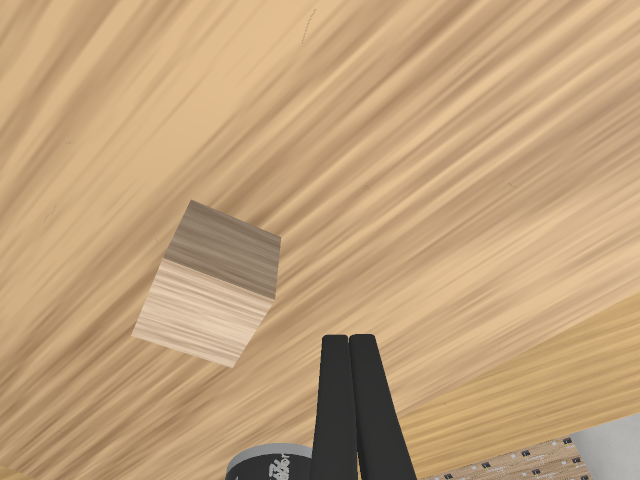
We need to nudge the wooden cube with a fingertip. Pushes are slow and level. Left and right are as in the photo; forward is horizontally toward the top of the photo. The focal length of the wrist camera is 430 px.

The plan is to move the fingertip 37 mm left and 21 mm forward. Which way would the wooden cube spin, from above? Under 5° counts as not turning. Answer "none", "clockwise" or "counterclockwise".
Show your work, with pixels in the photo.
The push goes from [348, 350] to [210, 296].
In the photo, it goes mostly left.
The center of mass is at [211, 283]. Projected to the push's height, it's at [204, 305].
The push's line passes above the center of mass.
Pushing left, above the center of mass, turns it counterclockwise.
Answer: counterclockwise

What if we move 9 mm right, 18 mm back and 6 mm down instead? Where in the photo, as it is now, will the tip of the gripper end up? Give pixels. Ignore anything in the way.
[371, 372]
